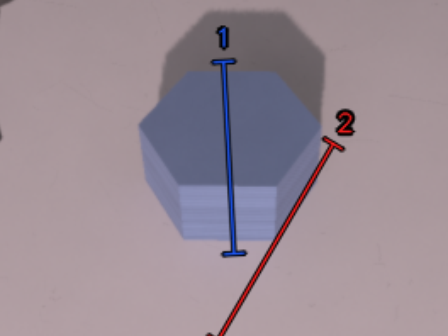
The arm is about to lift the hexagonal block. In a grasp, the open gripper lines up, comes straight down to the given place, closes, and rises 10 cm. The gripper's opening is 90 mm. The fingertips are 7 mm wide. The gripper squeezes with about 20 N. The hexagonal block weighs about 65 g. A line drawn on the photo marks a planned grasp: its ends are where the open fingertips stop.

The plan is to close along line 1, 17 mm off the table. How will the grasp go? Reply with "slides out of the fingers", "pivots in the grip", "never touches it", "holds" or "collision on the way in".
holds
